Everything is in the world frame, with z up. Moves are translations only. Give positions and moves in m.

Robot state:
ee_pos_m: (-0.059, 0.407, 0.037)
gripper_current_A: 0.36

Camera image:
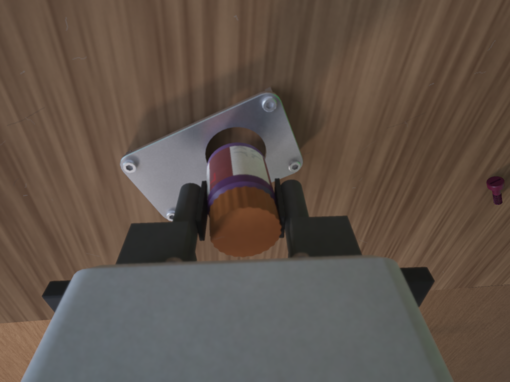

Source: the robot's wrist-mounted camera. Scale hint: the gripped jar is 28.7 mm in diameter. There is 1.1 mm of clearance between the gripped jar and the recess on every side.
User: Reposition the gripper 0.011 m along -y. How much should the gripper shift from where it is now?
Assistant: (0.000, -0.011, 0.000)

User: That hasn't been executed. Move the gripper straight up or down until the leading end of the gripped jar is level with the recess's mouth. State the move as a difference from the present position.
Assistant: (0.000, 0.000, -0.007)
